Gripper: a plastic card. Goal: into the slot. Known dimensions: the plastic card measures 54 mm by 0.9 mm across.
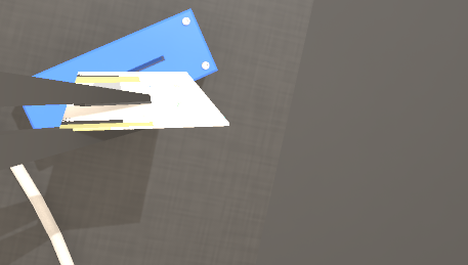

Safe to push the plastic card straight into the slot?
No. Tilt the plastic card's rear end 4 deg left and 9 deg up in the image, pivoting on its tip. Turn it 24 deg counterclockwise, as seen from its rear end. Move the plastic card 10 mm left and 4 mm down in the image. Then slide it straight in.
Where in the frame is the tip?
[133, 72]
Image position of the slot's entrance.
[115, 79]
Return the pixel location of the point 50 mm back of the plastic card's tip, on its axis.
[140, 98]
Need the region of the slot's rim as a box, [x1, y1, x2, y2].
[64, 55, 165, 103]
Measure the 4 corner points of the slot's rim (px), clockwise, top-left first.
[64, 98], [162, 55], [165, 60], [67, 103]
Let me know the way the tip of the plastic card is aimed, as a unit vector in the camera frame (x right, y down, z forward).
[-0.23, -0.17, 0.96]
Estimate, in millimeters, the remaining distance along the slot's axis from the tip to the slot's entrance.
Can't tell exactly when looking along the axis: roughly 2 to 27 mm. A look from the side would help.
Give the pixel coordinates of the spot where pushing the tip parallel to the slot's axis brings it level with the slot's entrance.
[134, 71]
